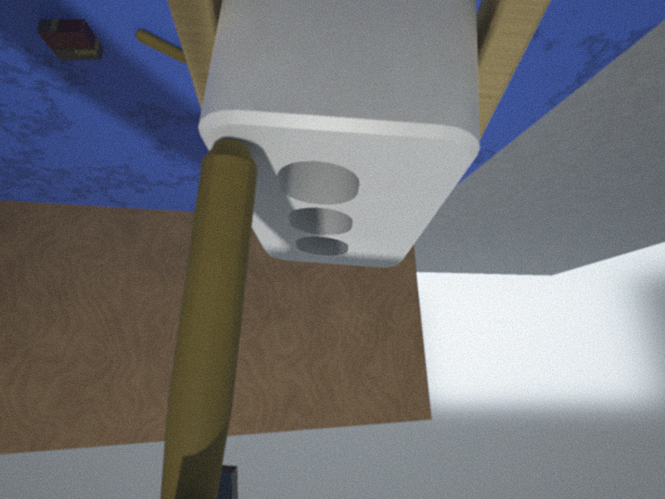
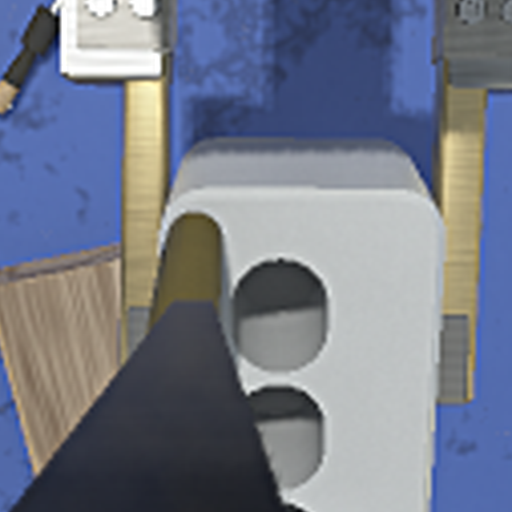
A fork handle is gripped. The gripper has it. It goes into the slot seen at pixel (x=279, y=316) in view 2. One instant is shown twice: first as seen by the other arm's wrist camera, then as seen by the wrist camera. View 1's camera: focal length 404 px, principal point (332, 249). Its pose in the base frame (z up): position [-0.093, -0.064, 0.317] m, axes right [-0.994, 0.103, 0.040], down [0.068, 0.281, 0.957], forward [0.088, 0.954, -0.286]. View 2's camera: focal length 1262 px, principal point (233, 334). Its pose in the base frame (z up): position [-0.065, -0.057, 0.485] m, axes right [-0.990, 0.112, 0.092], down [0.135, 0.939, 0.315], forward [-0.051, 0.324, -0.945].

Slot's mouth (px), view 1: (318, 185)
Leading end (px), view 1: (231, 150)
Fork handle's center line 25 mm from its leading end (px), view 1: (214, 293)
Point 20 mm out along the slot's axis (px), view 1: (309, 280)
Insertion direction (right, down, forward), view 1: [0.08, -0.96, 0.27]
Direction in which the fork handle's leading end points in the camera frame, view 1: [0.06, -0.97, 0.22]
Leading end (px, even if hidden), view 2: (192, 242)
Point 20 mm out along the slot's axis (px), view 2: (281, 357)
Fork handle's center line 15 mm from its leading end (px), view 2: (188, 272)
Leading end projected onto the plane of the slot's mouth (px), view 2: (192, 241)
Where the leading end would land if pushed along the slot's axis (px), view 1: (232, 146)
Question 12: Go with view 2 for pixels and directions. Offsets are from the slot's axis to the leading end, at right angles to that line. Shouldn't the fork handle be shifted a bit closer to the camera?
No
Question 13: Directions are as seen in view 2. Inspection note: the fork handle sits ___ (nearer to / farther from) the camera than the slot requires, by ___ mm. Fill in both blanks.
Nearer to, 12.2 mm
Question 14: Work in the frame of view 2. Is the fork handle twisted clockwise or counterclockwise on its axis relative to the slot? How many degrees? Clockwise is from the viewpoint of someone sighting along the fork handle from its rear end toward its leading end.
19° clockwise
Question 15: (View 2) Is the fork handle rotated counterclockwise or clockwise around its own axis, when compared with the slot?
Clockwise
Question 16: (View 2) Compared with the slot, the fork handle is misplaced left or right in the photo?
Left
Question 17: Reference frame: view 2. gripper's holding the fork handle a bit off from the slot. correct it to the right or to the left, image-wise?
to the right
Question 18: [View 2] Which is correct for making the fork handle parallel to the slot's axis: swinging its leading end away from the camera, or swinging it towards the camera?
Away
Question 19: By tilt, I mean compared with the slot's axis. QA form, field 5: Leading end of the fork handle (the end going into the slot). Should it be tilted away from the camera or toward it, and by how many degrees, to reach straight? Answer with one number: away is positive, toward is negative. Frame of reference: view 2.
3°
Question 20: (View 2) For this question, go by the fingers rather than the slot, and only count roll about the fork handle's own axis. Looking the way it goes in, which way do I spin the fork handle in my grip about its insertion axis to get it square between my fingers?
Counterclockwise
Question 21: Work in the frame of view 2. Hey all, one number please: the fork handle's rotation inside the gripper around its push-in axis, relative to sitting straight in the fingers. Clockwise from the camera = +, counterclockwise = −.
19°
